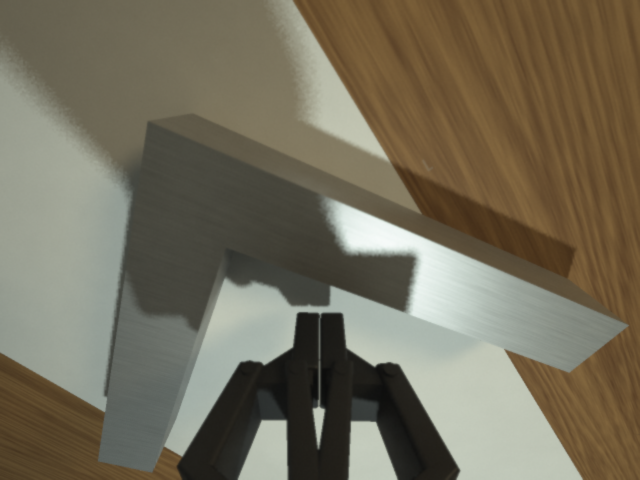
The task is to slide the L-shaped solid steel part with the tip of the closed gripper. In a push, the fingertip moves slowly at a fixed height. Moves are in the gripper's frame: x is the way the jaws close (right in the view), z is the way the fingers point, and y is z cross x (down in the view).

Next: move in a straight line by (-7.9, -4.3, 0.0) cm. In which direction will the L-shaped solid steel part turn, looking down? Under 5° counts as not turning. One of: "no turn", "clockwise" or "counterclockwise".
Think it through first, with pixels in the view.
The push goes from (319, 332) to (93, 236).
In the view, it goes mostly left.
The center of mass is at (273, 306). Projected to the push's height, it's at (271, 313).
The push's line passes through the center of mass.
Pushing left, through the center of mass, slides it with almost no turn.
Answer: no turn
